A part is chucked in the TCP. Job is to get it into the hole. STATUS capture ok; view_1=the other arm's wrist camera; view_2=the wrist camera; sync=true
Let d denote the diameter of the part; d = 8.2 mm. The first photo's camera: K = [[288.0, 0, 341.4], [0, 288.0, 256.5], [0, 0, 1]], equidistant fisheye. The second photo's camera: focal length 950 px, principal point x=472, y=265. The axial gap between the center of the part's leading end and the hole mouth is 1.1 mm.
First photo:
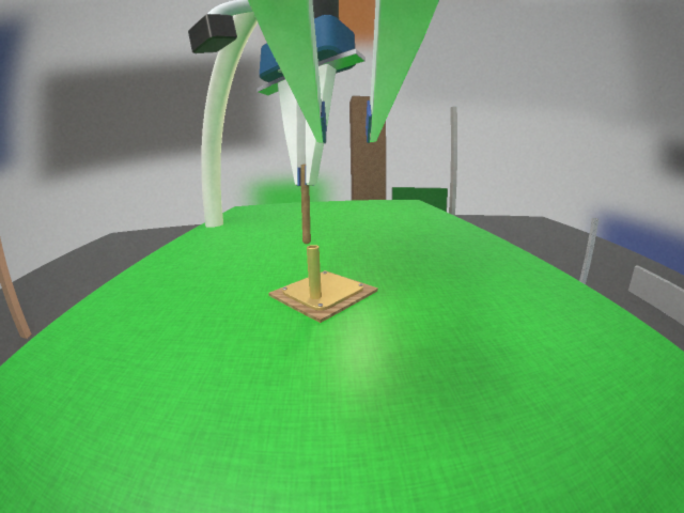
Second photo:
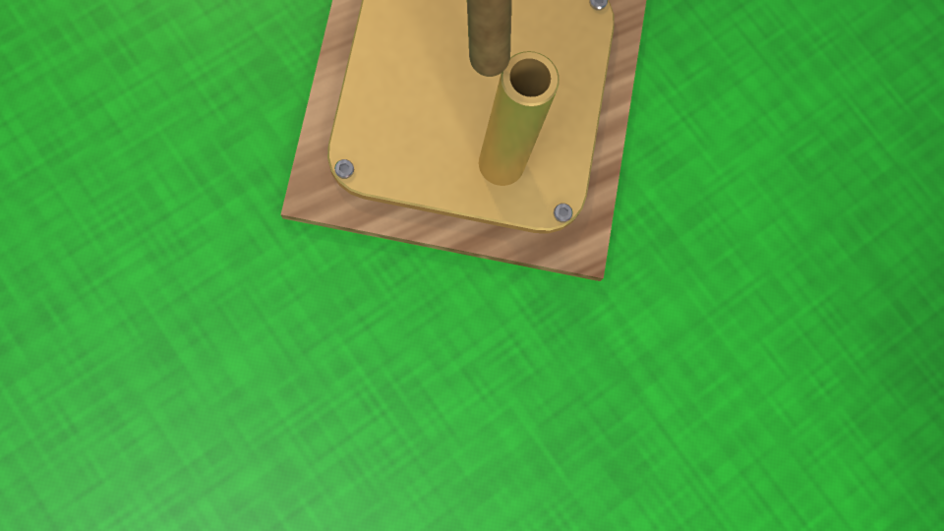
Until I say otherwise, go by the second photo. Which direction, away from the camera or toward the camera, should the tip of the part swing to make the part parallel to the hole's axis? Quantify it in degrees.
7° away
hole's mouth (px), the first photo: x=312, y=246
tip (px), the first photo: x=306, y=244
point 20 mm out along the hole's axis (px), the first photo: x=311, y=226
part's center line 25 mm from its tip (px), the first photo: x=306, y=218
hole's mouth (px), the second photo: x=530, y=77
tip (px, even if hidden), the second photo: x=489, y=67
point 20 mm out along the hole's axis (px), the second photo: x=545, y=32
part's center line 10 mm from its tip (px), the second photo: x=489, y=37
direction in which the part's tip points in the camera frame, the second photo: [0.02, 0.37, 0.93]
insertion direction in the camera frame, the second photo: [-0.08, 0.22, 0.97]
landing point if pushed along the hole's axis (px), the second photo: x=489, y=69
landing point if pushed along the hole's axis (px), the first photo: x=306, y=245

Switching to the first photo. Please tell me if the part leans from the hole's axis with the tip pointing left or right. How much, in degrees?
1° left

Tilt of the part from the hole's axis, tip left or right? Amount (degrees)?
1° left
